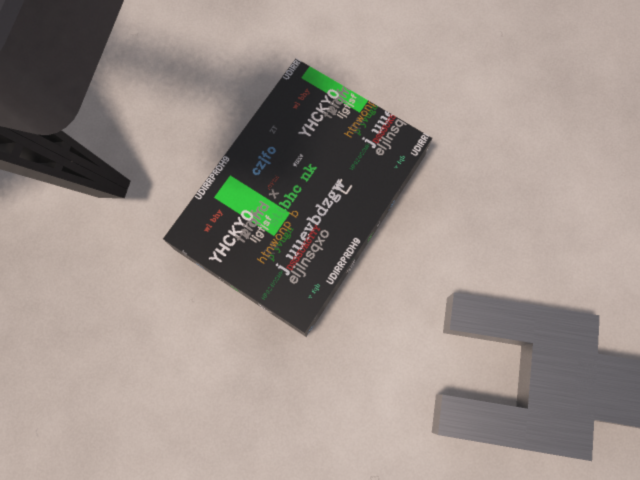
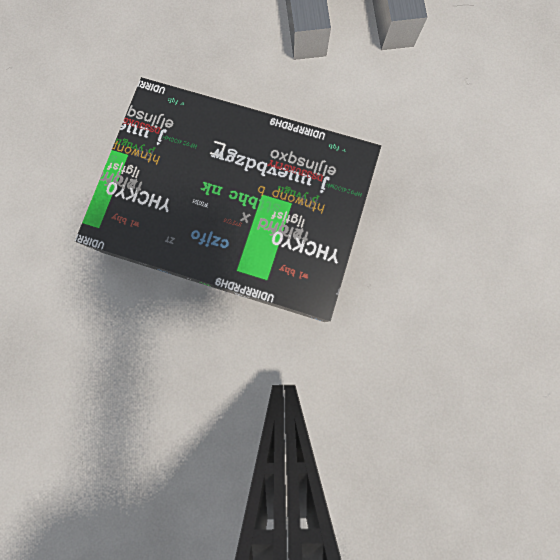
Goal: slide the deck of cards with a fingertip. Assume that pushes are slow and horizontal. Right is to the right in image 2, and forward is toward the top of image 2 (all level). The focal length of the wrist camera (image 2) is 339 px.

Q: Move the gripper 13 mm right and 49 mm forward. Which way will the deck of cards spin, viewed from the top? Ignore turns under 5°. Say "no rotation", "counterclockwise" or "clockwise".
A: counterclockwise

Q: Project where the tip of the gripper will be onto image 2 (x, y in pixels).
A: [322, 254]

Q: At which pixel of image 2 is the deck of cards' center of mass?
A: [234, 202]
